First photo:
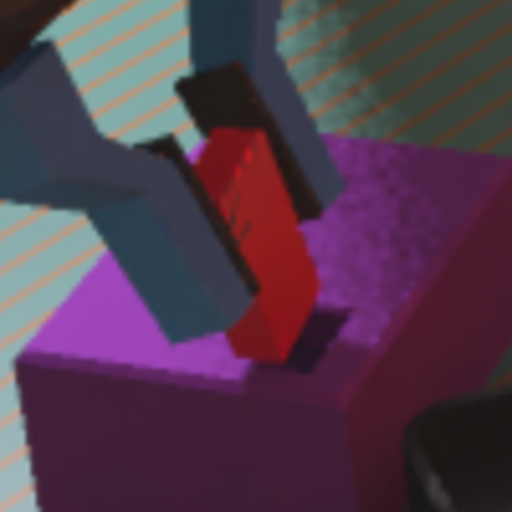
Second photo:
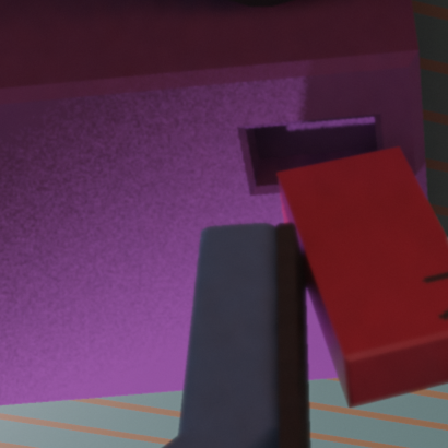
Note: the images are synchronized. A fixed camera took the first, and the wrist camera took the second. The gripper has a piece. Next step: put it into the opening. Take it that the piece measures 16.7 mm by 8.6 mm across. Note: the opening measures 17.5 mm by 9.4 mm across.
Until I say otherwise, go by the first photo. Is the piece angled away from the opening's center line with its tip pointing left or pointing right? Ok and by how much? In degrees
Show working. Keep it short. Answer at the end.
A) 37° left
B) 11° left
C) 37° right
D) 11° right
Tip at (279, 324)
30 mm back along its center line: (226, 189)
If it were straight, that would be at (259, 162)
The difference has a component of 36.0 px left
At about 6.58 px/mm, that's 36.0 / 6.58 = 5.5 mm
Its tail end leans asin(5.5 / 30) = 11° that way, so its tip points right
=> D
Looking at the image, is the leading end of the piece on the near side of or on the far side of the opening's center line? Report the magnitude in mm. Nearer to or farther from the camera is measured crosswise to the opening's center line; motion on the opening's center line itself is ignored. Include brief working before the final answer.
The first photo: tip at (279, 324), opening at (302, 336)
The second photo: tip at (340, 182), opening at (313, 155)
Let g be the gap along the axis, d the offset away from the first photo's camera, and s the offset to the right in the first photo
s ≈ -3.3 mm
In the first photo it looks 2.4 mm out along the axis: 0.84 g + 0.54 d = 2.4
In the second photo it looks 3.6 mm across the axis (right is positive): -0.81 d - 0.58 s = 3.6
Solving: g = 4.2 mm, d = -2.1 mm
=> 2.1 mm to the near side
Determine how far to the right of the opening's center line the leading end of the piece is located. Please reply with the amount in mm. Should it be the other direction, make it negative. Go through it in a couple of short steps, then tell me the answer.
Tip at (279, 324), opening at (302, 336)
Gap along the axis ≈ 4.3 mm
Pushed straight in, it lands at (282, 346)
Its miss has a component of 21.1 px left
Scale that way ≈ 6.34 px/mm
Offset = 21.1 / 6.34 = 3.3 mm
=> -3.3
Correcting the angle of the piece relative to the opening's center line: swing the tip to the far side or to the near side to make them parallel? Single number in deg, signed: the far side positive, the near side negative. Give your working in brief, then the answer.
If it were straight, the piece would be seen about 57° from end-on
It's seen about 48° from end-on
Its tail end leans 57 - 48 = 9° to the near side, so its tip points to the far side
=> -9
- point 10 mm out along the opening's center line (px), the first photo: (296, 284)
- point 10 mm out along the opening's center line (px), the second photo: (312, 196)
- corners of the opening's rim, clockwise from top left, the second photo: (244, 131), (374, 120), (380, 178), (255, 189)
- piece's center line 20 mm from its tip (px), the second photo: (381, 278)
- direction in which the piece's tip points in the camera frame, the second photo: [-0.27, -0.65, 0.71]
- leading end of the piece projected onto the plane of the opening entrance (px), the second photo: (339, 166)
